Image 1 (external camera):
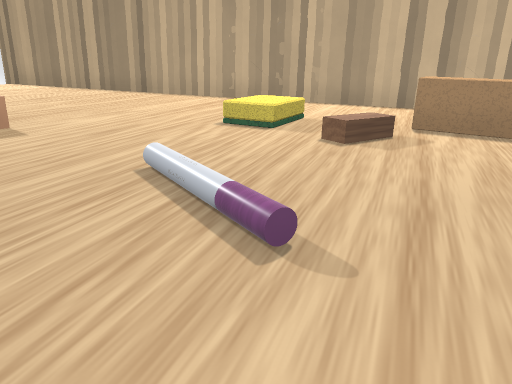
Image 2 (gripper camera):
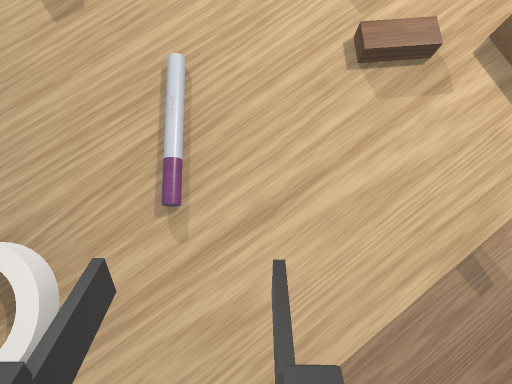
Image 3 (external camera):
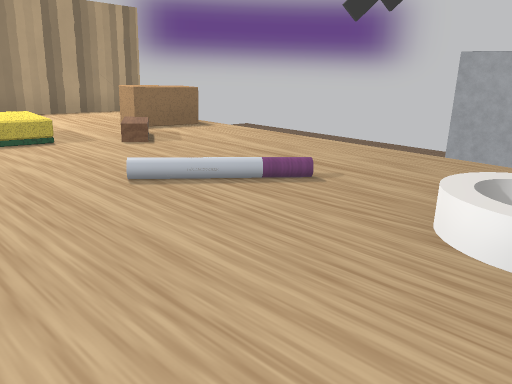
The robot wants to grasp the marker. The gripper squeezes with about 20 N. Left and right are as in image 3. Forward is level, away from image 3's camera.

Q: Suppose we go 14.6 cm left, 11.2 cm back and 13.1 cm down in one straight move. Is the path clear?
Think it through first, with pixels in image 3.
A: Path of the gripper's tip: (364, 7) to (166, 187)
Height above the table: 13.4 cm to 0.3 cm
After 19.6 cm, a finger hits the marker at (207, 158).
Answer: No
